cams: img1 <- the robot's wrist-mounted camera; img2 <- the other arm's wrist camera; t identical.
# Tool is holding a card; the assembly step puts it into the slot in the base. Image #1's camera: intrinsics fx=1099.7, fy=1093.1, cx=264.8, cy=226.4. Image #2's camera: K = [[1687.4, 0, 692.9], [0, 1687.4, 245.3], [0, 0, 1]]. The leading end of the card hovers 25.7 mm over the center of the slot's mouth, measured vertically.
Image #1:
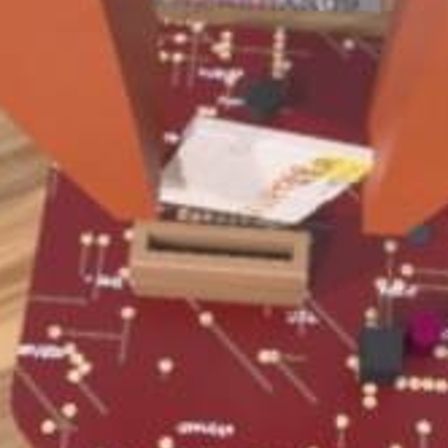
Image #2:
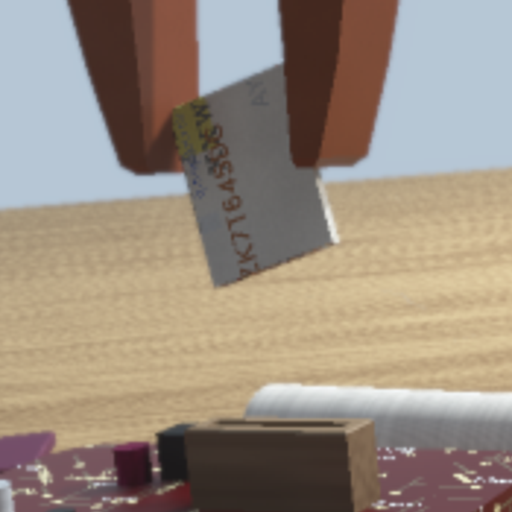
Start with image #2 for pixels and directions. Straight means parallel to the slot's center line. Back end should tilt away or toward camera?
toward

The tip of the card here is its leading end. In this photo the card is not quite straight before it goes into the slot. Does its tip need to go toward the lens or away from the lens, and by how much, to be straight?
Away from the lens, 19°

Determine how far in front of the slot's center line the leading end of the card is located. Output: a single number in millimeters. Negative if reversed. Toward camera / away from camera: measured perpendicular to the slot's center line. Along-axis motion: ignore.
-4

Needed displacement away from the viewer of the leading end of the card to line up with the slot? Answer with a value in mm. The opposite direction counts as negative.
-4

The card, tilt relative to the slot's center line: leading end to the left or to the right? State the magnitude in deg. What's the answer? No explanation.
9° right

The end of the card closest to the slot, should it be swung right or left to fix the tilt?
It should be swung left.
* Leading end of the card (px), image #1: (219, 203)
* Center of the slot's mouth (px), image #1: (220, 246)
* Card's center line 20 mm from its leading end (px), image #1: (260, 167)
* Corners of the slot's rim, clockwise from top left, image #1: (148, 232), (294, 243), (293, 261), (145, 250)
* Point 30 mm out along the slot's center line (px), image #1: (218, 160)
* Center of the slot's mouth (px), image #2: (278, 423)
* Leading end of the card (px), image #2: (276, 266)
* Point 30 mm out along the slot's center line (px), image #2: (259, 245)
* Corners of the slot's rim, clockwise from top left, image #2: (206, 425), (218, 420), (351, 422), (340, 427)
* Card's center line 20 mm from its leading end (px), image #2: (246, 153)
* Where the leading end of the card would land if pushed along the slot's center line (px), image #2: (291, 416)
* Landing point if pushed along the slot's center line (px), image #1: (220, 273)
